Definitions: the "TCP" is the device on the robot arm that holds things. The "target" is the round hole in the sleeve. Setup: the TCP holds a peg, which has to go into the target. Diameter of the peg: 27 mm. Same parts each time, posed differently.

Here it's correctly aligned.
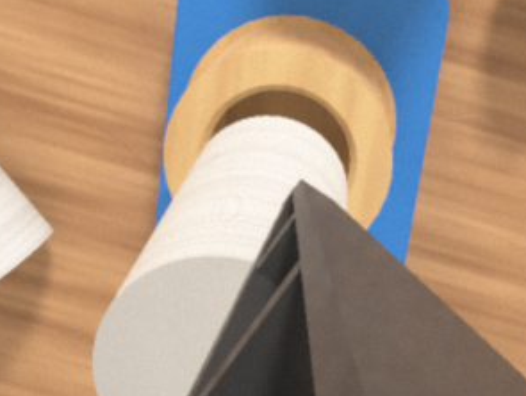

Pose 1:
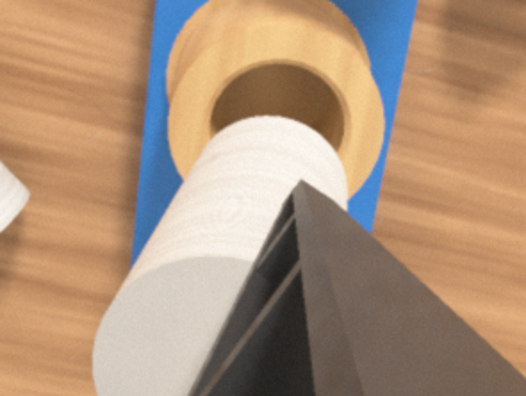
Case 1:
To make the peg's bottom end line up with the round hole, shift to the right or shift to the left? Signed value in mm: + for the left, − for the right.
-3.3
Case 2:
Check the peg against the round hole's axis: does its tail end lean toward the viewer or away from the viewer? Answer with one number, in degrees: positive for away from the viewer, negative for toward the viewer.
-7
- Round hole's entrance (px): (278, 130)
